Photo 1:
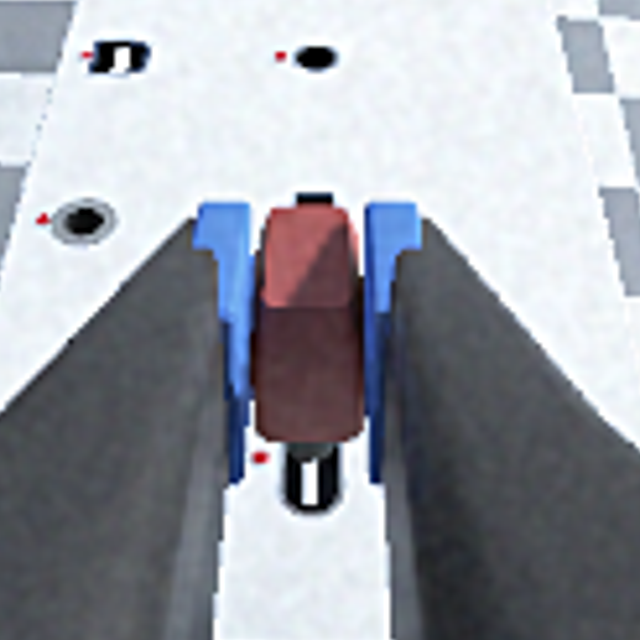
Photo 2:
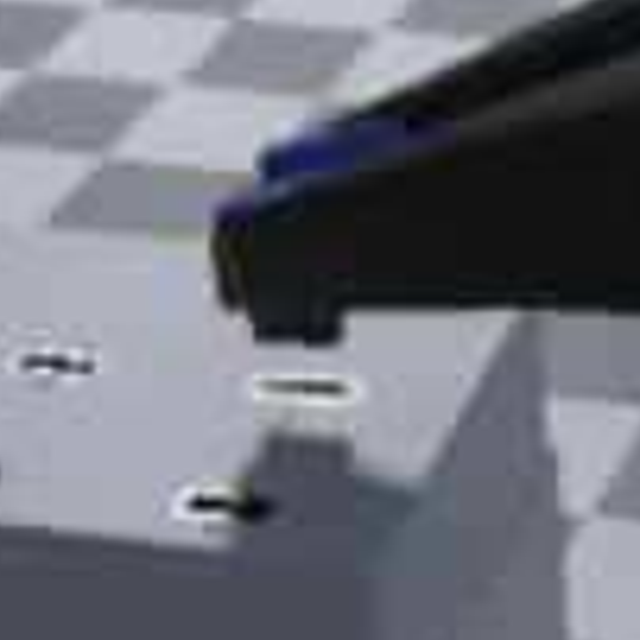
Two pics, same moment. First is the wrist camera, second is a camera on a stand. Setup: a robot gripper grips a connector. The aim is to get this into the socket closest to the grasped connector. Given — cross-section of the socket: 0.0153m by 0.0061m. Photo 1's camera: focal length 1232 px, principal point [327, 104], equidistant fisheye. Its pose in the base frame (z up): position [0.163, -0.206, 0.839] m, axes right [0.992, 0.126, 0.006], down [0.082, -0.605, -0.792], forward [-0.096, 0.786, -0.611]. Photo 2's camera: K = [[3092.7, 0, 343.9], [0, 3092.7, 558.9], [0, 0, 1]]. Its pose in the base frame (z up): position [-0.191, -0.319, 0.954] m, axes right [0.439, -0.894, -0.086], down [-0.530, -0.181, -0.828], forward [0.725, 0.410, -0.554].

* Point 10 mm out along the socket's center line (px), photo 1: [311, 405]
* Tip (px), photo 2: [299, 337]
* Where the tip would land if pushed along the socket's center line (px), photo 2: [304, 389]
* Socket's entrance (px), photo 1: [311, 458]
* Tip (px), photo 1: [310, 411]
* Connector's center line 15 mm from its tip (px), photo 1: [308, 317]
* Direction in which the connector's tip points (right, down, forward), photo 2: [0.13, 0.83, 0.55]
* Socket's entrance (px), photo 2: [304, 389]
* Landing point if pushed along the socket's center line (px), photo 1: [310, 458]
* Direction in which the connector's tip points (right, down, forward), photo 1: [0.00, 0.82, 0.58]
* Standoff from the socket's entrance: 8.9 mm
